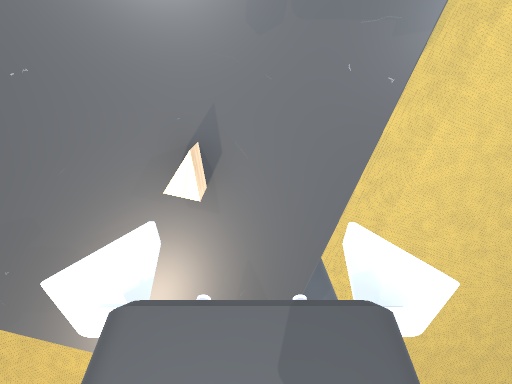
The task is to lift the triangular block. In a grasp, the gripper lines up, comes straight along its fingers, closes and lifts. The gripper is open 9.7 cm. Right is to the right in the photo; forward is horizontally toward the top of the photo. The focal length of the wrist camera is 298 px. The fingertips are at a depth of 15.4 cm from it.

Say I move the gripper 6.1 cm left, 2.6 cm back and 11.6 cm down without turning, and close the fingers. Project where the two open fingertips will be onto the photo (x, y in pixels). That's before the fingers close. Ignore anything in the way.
(132, 199) and (239, 200)

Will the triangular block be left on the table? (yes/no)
yes

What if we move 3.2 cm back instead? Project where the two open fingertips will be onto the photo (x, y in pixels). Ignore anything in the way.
(164, 284) and (339, 284)

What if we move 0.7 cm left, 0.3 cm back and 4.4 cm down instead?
(168, 205) and (315, 206)
